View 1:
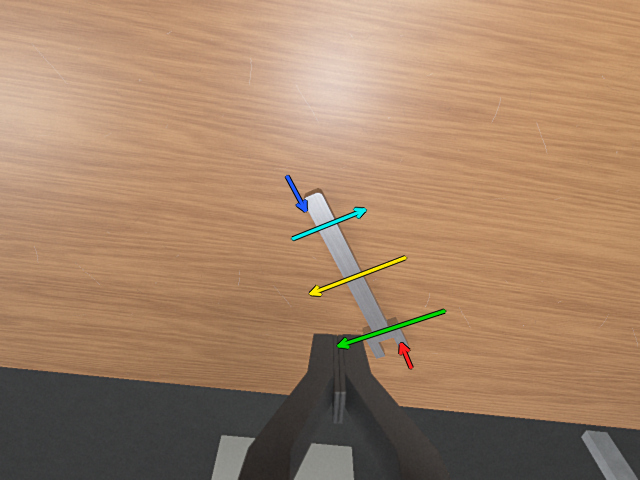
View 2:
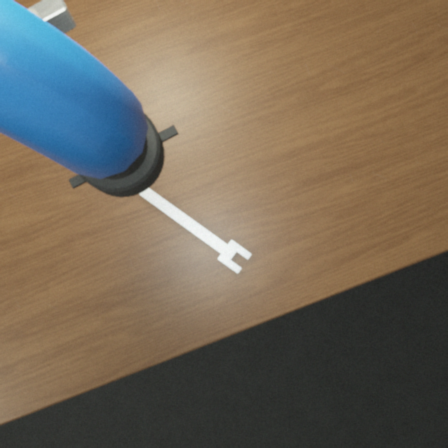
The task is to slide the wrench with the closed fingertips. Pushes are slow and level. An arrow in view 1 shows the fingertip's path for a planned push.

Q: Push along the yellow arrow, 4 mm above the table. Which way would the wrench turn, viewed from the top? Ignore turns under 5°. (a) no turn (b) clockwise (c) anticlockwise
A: c
